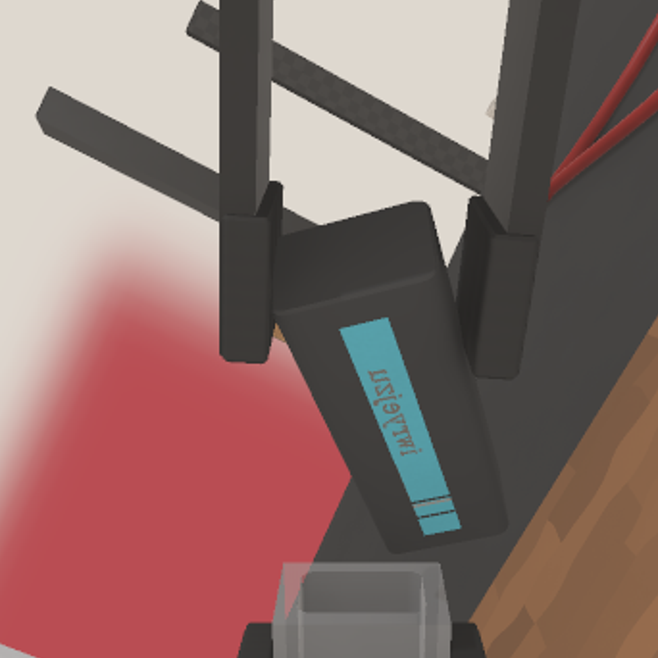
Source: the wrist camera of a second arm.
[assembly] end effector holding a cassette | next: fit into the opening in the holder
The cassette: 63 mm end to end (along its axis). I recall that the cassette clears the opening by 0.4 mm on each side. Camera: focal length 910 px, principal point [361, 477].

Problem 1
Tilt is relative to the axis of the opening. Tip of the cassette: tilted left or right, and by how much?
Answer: Right by 14.0°
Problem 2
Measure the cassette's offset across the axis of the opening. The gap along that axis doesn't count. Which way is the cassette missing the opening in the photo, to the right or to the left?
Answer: It's missing it to the right.
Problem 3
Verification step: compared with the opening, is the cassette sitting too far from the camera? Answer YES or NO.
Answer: YES
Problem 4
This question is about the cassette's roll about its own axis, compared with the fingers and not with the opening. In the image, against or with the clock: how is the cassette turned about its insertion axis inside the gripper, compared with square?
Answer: against the clock
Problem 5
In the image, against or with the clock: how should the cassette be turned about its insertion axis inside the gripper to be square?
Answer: with the clock
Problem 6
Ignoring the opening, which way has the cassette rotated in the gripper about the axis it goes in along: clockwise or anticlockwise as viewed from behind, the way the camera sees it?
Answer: anticlockwise
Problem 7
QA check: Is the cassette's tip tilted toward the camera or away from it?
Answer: The tip is tilted 34.4° away from the camera.
